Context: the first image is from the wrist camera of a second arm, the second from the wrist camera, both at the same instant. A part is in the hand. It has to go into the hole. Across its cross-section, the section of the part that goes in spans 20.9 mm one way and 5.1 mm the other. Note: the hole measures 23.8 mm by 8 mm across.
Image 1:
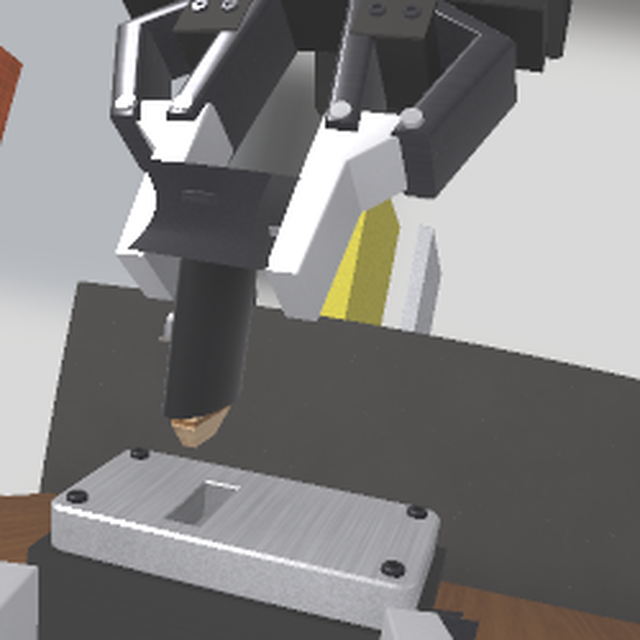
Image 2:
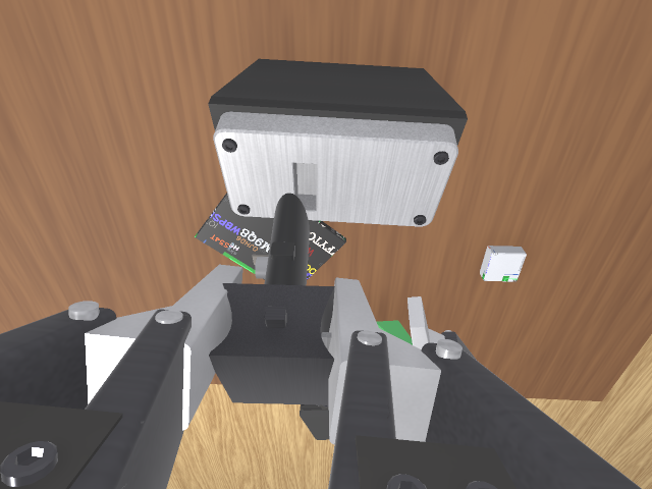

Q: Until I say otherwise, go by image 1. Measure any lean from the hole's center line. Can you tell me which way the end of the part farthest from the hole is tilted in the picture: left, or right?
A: Right
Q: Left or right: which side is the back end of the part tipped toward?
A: Right
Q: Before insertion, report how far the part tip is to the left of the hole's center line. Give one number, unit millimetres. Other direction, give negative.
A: 1.7
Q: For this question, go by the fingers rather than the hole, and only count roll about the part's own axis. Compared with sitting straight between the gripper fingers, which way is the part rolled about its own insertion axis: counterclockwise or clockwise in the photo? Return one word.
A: counterclockwise
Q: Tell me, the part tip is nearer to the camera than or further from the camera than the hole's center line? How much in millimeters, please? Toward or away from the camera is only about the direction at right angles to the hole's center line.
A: further, 2.9 mm
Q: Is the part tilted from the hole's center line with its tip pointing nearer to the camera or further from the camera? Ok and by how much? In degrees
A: nearer, 1 degree
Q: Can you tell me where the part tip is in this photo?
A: (199, 439)
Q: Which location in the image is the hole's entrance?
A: (202, 502)
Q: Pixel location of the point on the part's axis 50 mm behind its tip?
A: (228, 208)
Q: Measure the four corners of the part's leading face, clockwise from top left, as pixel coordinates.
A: (182, 445), (203, 431), (215, 434), (194, 448)
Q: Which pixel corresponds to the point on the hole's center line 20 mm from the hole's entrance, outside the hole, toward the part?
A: (209, 415)
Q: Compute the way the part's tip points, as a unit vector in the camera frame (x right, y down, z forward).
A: [-0.15, 0.91, 0.39]
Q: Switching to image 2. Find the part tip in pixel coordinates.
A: (294, 211)
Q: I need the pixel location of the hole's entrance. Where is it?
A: (305, 189)
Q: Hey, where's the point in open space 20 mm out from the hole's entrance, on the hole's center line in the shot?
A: (300, 230)
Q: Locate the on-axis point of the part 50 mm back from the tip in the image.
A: (279, 351)
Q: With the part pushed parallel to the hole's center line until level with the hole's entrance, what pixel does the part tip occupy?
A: (298, 184)
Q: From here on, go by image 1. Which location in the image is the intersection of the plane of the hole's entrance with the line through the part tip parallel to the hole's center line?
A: (195, 496)
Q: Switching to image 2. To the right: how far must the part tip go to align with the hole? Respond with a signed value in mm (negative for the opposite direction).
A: 2.9
